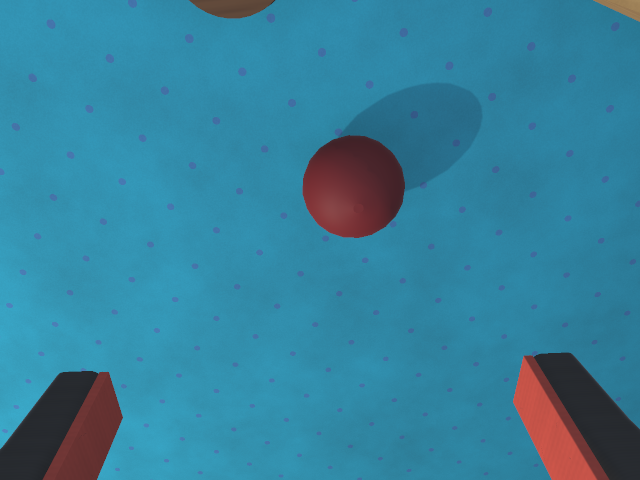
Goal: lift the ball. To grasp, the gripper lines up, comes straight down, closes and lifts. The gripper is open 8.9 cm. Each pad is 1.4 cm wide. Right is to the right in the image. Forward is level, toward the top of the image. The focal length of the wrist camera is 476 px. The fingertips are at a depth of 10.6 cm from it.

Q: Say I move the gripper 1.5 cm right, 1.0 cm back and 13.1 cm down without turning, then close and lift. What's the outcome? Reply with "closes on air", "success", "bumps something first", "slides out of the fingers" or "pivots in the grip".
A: slides out of the fingers

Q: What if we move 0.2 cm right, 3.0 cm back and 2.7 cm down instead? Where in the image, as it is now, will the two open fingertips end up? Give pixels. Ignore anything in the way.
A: (175, 398) and (469, 387)

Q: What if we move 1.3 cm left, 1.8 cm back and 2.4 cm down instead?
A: (111, 377) and (426, 365)
